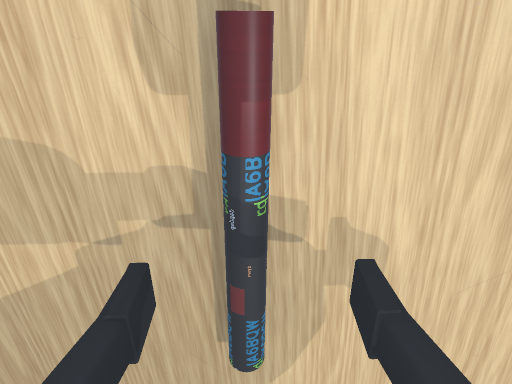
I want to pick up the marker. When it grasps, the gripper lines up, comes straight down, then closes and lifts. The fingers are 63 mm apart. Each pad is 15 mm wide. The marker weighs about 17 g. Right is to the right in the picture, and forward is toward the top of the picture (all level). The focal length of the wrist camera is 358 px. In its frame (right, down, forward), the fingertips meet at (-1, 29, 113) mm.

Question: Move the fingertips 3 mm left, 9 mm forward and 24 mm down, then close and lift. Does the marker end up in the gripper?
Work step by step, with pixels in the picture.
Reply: Open fingertips: (157, 219) and (330, 216)
Their height above the table: 7 mm
Way in: clear.
The fingers overlap it by 9 mm from their tips.
Width at the pads: 15 mm
Once gripped, the pads press on it head-on.
Weight: about 17 g
Center of mass: (246, 225), 2 mm horizontally from the middle of where it's gripped
The pads can hold that.
Answer: Yes

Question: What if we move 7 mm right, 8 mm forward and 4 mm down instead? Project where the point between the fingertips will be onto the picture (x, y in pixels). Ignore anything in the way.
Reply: (275, 253)

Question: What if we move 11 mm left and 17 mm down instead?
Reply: (221, 250)

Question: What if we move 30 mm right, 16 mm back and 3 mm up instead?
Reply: (342, 323)
